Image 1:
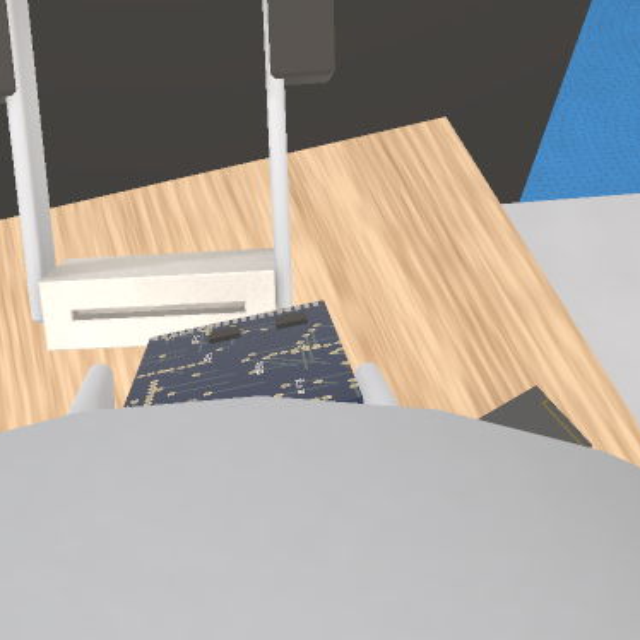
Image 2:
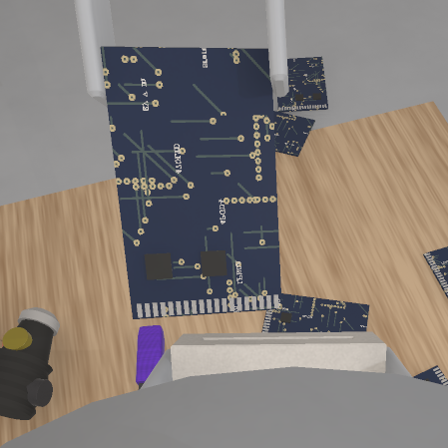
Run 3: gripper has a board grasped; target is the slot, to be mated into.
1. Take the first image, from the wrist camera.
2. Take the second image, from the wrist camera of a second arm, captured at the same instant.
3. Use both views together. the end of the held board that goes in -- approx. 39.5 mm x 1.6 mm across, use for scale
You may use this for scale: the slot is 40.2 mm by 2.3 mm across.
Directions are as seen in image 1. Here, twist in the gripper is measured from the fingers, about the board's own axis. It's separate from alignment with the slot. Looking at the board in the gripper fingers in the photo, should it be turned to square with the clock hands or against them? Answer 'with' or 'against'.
with

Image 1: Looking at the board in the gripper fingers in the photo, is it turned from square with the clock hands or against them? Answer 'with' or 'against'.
against

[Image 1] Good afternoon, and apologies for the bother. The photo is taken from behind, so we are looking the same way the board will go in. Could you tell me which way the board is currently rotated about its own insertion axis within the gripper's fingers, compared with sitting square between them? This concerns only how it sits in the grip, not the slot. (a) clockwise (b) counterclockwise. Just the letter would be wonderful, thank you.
b

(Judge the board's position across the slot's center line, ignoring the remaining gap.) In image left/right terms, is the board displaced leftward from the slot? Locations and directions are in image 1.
No

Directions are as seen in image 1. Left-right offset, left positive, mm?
-17.7 mm

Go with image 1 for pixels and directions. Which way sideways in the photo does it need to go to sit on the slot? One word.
left

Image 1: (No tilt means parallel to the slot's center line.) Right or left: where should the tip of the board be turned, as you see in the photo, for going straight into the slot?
right

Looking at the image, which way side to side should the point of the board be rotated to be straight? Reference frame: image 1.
Right

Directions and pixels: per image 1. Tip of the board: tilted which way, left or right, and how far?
2° to the left

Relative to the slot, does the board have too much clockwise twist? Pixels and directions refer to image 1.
No.

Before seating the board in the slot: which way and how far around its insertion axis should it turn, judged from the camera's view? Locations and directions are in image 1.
clockwise 9°
